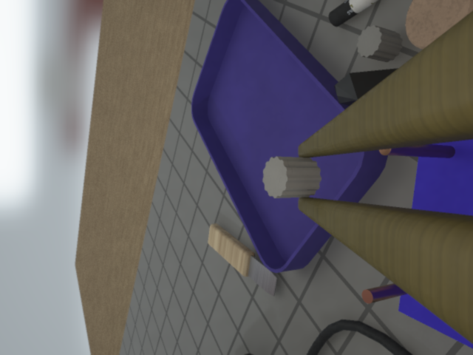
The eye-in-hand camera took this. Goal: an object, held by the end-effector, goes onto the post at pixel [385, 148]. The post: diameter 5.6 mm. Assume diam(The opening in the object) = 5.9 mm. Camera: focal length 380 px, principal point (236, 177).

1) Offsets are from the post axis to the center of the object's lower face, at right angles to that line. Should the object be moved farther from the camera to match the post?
No

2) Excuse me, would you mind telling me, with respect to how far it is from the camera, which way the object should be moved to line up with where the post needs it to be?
Nearer the camera

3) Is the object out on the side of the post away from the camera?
Yes

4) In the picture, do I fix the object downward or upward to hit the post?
Fix it upward in the picture.

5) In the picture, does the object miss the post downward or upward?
It misses downward in the picture.

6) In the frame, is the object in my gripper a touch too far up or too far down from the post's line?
down
